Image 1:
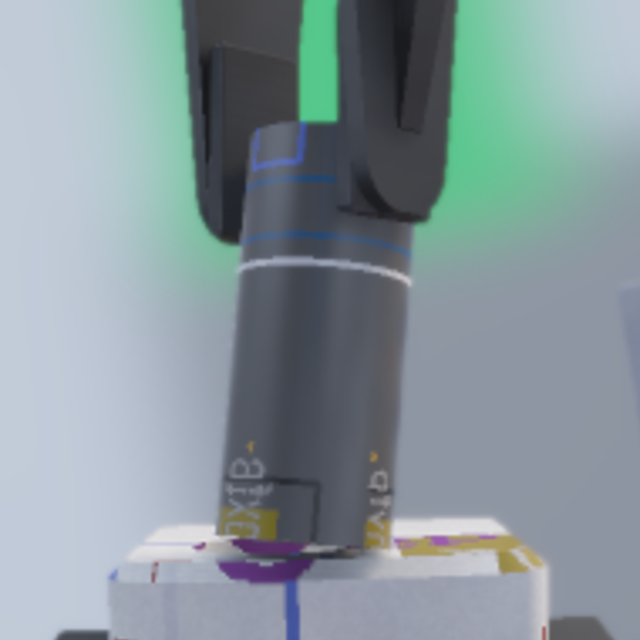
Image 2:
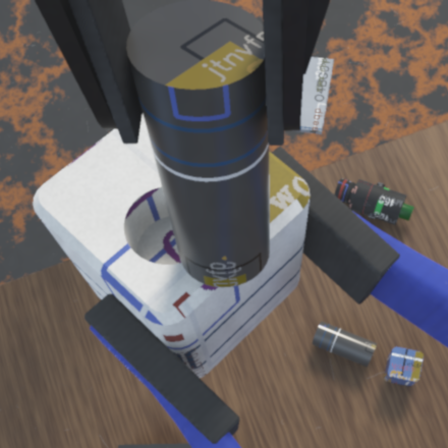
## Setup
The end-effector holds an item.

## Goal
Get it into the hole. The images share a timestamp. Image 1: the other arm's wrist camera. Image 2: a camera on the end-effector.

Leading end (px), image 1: (302, 543)
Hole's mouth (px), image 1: (274, 545)
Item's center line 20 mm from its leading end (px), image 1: (319, 344)
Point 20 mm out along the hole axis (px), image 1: (269, 359)
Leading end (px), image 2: (224, 249)
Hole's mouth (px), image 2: (169, 224)
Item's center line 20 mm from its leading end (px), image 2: (214, 170)
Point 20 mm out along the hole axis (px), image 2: (146, 157)
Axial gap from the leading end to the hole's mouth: 1.5 mm
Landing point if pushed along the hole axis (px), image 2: (225, 253)
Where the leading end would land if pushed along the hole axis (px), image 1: (303, 557)

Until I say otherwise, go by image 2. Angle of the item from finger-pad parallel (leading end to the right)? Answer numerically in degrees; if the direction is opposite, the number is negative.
-1

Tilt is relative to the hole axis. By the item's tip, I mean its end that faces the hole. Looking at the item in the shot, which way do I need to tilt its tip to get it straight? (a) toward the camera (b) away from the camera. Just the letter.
b

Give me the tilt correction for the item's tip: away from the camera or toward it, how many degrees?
Away from the camera, 9°

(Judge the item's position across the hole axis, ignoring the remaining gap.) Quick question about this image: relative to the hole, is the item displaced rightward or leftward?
It's displaced rightward.

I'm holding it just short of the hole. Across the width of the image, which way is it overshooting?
To the right.

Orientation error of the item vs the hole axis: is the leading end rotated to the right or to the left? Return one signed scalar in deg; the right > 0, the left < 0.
-2

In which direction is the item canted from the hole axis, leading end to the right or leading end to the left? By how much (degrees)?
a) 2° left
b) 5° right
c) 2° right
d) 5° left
a

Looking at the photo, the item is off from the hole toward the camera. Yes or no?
Yes

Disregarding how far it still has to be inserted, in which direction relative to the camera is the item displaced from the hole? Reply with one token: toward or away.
toward

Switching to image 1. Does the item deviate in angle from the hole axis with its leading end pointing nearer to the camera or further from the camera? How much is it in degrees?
6° nearer
